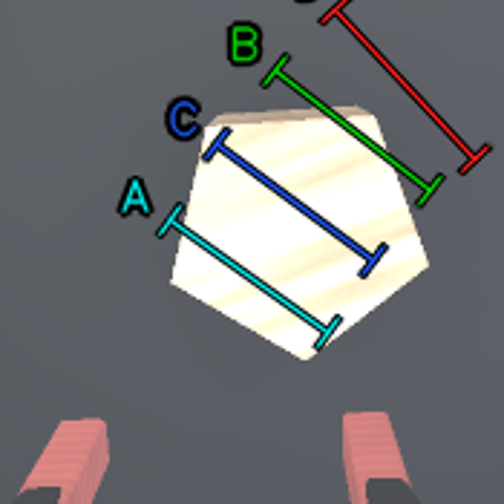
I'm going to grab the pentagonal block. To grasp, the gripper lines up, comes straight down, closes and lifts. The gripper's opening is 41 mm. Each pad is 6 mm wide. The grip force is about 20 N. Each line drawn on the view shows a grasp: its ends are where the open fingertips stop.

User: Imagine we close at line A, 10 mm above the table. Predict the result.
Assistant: It's held firmly, and lifts cleanly.
